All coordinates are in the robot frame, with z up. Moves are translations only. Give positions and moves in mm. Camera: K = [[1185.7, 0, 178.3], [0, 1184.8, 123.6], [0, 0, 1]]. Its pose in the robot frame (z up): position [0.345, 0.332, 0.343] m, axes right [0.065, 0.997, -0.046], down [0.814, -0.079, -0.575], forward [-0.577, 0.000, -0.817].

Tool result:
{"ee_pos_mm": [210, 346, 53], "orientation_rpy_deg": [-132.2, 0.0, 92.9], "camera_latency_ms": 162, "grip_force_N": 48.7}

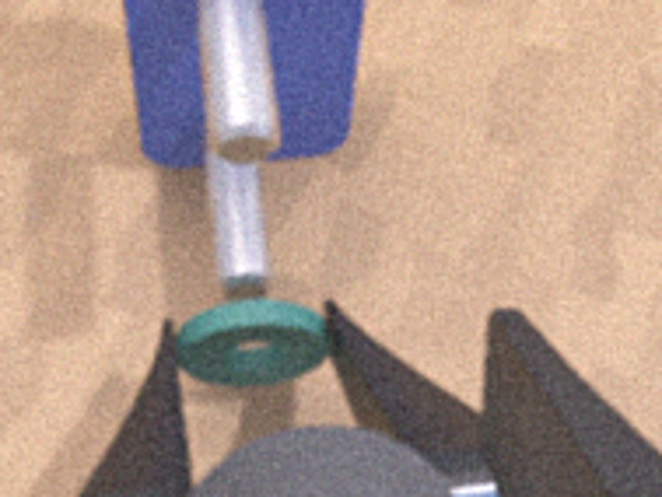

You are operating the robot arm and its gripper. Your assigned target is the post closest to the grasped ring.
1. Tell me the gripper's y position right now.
346

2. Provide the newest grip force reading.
48.7 N
